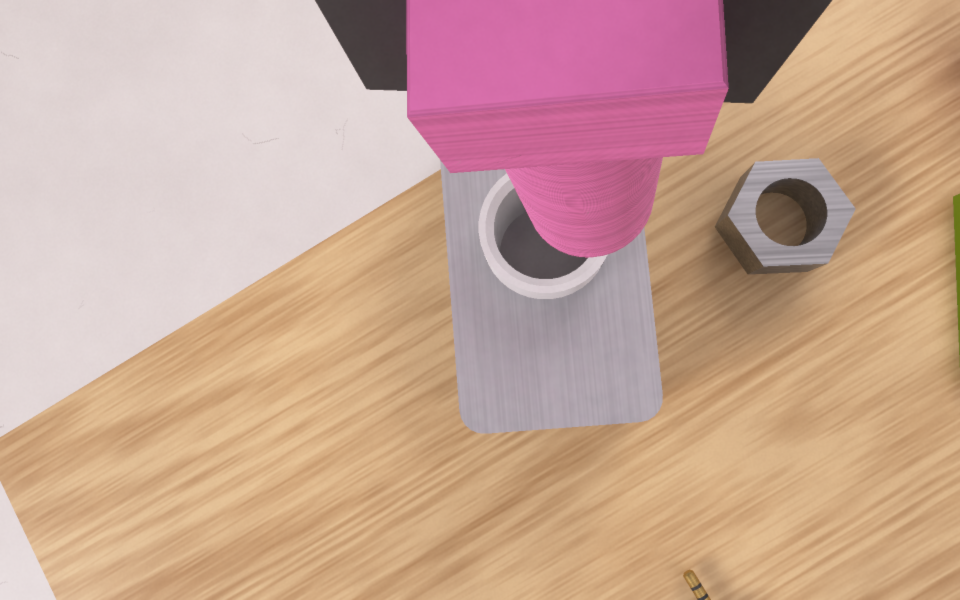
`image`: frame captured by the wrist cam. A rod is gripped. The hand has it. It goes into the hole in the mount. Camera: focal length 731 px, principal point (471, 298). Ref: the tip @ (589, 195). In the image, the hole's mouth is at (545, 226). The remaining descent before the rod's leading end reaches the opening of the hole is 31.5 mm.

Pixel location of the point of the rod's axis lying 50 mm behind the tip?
(577, 105)

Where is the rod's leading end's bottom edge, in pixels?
(590, 257)

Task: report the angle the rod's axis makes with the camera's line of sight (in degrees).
15°

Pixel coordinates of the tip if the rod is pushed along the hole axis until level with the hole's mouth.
(580, 227)

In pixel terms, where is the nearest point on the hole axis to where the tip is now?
(547, 194)

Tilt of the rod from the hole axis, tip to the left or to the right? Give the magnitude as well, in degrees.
right, 6°

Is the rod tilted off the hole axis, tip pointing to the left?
no
